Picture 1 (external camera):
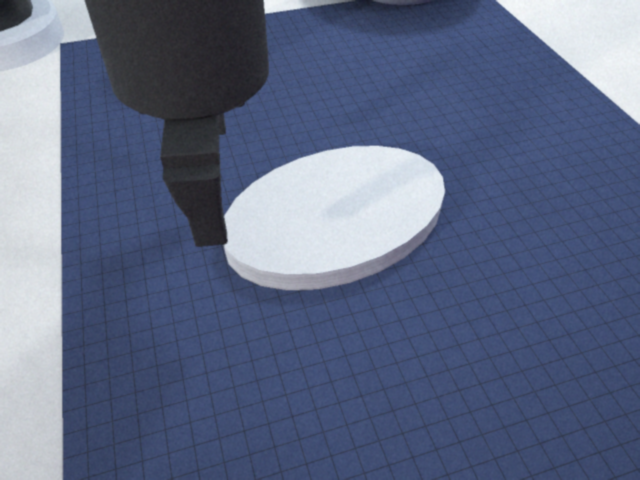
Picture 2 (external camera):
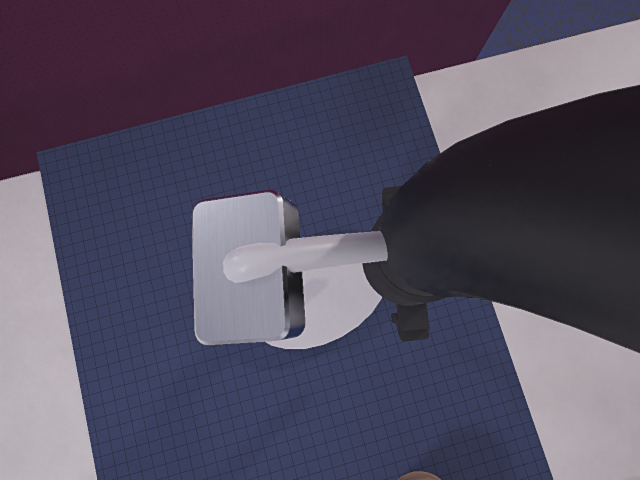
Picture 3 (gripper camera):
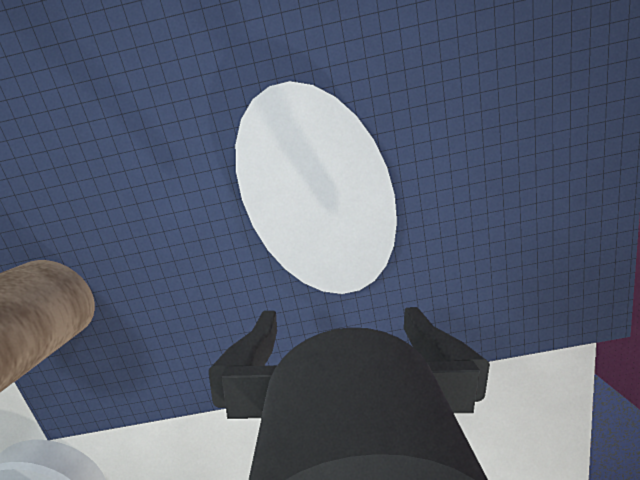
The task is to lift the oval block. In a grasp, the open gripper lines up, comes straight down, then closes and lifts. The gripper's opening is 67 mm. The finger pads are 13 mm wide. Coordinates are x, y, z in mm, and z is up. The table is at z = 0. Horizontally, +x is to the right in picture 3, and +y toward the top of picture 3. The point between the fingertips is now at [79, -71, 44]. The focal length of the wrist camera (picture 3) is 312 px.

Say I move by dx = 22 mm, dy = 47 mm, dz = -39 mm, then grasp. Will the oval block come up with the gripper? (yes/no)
no
